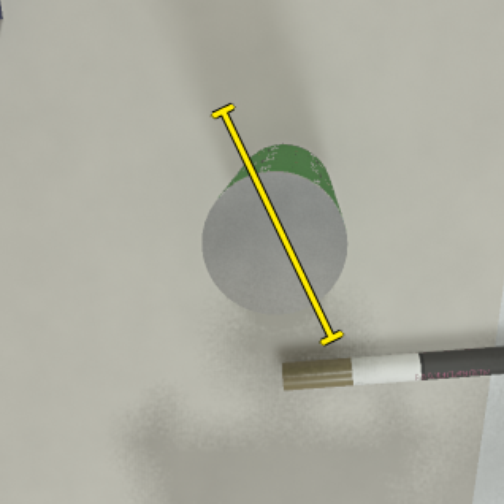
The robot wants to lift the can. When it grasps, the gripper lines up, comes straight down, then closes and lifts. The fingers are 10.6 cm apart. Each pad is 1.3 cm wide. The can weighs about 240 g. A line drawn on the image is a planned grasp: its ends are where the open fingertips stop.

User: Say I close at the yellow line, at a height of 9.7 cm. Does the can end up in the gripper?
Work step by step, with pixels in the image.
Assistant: Open fingertips: (223, 111) and (331, 338)
Way in: clear.
The fingers overlap it by 3.7 cm from their tips.
Width at the pads: 5.2 cm
Once gripped, the pads press on it head-on.
Weight: about 240 g
Center of mass: (280, 213), 0.0 cm horizontally from the middle of where it's gripped
The pads can hold that.
Answer: Yes
